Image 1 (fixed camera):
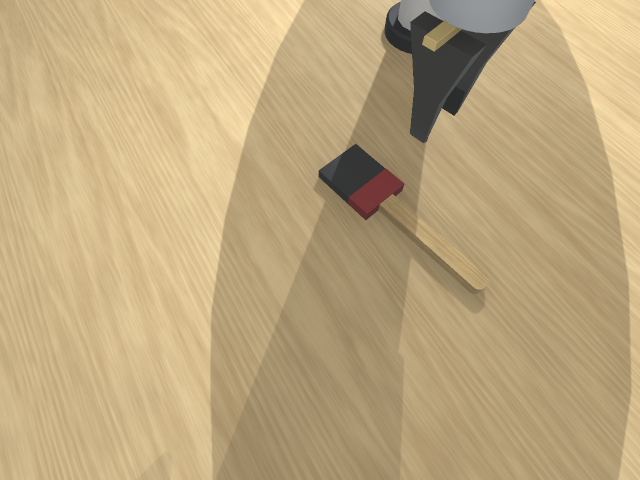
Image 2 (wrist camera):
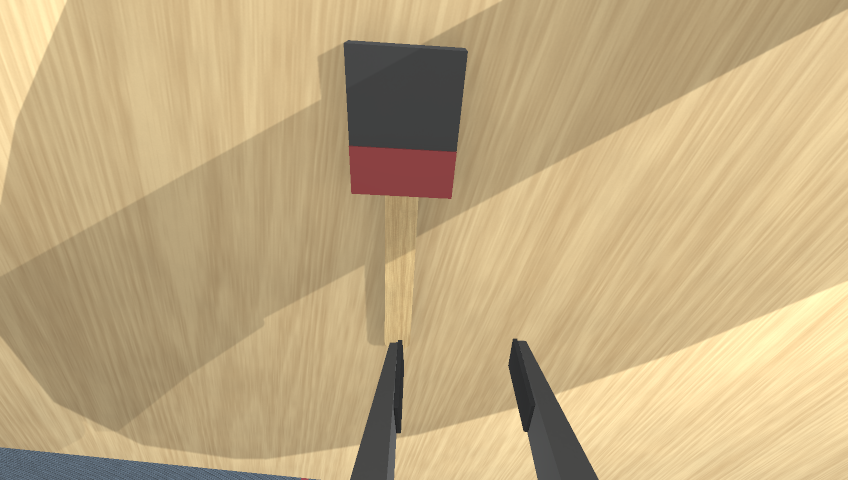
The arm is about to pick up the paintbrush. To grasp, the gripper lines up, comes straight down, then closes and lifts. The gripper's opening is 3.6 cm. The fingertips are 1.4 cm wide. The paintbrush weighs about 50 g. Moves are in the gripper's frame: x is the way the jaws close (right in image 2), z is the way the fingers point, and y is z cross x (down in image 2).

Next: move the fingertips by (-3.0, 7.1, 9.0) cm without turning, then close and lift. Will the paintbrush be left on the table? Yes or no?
Yes
